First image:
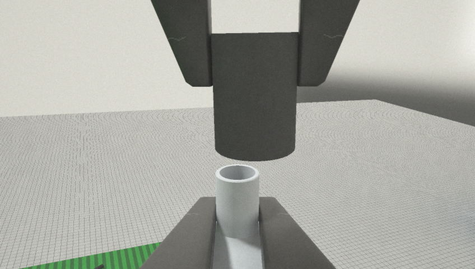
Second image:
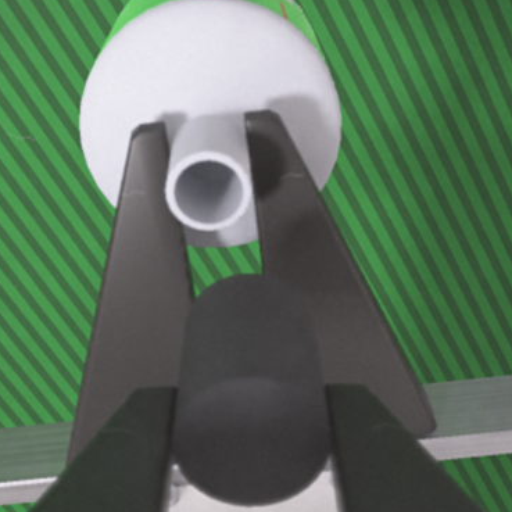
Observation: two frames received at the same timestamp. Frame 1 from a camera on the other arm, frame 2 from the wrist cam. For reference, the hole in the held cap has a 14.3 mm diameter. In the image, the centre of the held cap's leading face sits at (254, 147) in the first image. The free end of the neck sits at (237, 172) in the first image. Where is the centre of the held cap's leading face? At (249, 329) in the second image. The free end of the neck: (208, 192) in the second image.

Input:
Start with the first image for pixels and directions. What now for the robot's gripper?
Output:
Shift the held cap 4.4 mm left and 16.0 mm away from the camera. Then slide it straight on.
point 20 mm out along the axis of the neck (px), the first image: (237, 103)
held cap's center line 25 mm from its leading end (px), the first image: (254, 35)
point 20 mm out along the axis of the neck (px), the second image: (206, 254)
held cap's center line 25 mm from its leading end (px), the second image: (251, 441)
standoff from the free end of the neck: 13.1 mm
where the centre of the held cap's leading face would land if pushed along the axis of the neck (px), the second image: (247, 284)
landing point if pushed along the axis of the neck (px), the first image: (254, 199)
